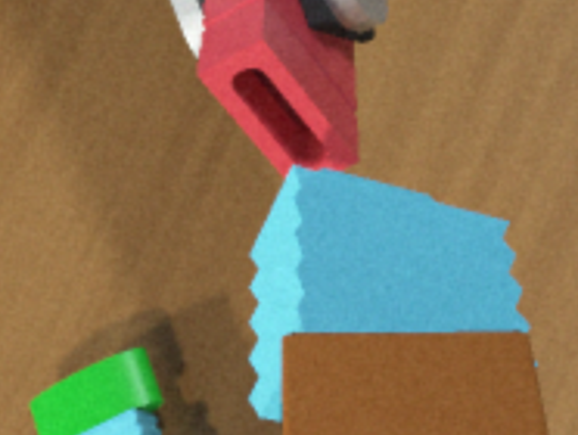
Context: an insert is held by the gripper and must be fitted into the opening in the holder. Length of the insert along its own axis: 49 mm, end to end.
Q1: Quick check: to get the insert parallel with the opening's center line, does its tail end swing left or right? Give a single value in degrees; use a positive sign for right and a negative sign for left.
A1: -1

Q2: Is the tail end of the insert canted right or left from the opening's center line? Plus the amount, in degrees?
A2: 1° right

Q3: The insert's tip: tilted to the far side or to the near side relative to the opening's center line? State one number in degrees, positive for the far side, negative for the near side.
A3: -2

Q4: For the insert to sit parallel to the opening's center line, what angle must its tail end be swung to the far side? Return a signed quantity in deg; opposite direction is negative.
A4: -2

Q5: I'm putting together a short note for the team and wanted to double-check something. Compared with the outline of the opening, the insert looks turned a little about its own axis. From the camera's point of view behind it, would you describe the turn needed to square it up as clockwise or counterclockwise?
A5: Clockwise

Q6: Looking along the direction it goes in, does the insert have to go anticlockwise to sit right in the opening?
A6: No

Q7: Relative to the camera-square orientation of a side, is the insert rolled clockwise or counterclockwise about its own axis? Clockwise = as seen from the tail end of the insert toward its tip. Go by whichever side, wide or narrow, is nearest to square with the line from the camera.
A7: clockwise

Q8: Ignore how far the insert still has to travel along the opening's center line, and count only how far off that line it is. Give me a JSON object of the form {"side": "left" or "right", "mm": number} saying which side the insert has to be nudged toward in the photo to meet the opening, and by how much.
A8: {"side": "left", "mm": 10}
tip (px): (374, 189)
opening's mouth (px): (280, 119)
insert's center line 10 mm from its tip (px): (380, 258)
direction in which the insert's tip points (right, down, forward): [-0.02, -0.67, 0.74]
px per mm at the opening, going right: 9.2
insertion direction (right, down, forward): [0.01, -0.65, 0.76]
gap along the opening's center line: 11 mm
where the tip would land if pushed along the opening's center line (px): (369, 122)
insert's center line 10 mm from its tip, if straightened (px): (378, 255)
